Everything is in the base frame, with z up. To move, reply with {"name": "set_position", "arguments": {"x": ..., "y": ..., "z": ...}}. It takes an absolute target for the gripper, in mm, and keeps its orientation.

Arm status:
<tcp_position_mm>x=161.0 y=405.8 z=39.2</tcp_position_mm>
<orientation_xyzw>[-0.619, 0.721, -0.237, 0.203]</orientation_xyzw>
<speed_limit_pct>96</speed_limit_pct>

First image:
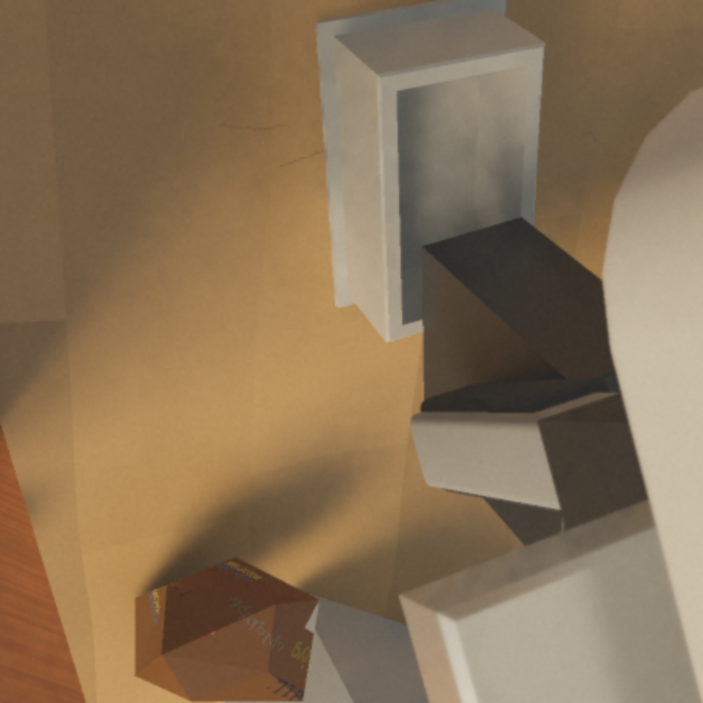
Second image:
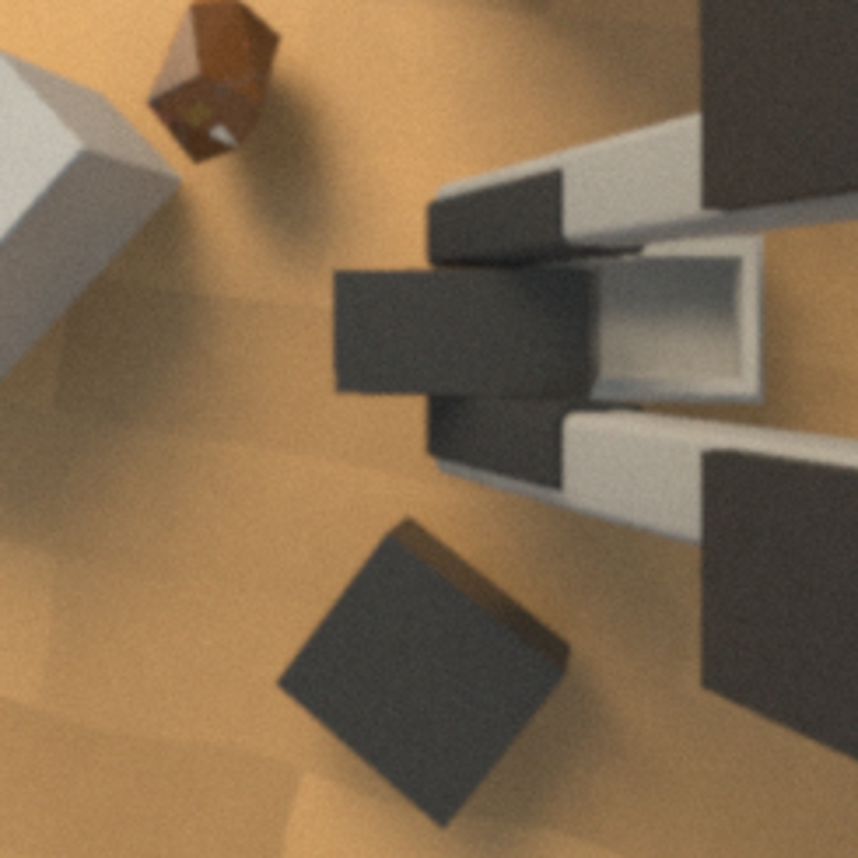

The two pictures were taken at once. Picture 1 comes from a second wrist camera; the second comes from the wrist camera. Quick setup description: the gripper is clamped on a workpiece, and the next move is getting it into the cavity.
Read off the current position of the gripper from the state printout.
x=161.0 y=405.8 z=39.2
